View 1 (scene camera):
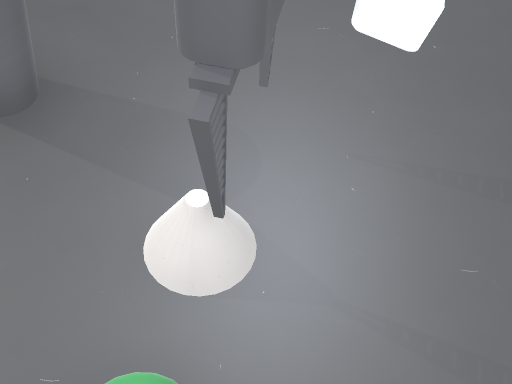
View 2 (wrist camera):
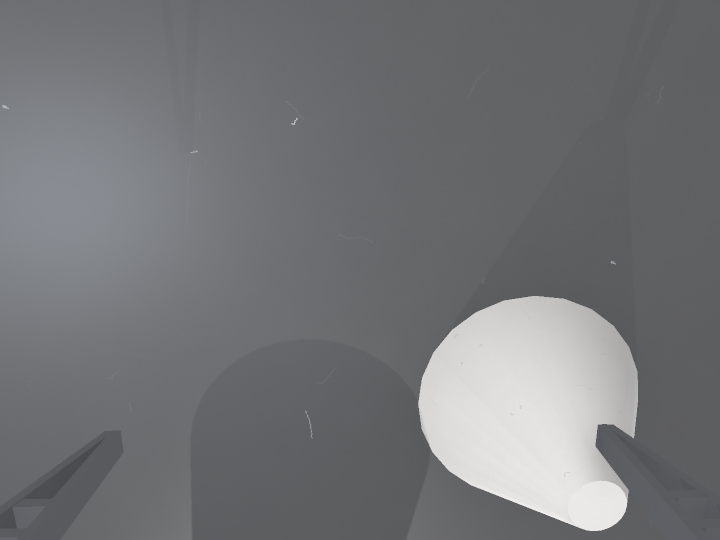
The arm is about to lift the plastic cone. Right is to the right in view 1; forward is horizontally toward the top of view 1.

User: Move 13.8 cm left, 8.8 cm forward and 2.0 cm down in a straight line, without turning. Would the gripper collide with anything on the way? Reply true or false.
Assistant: true
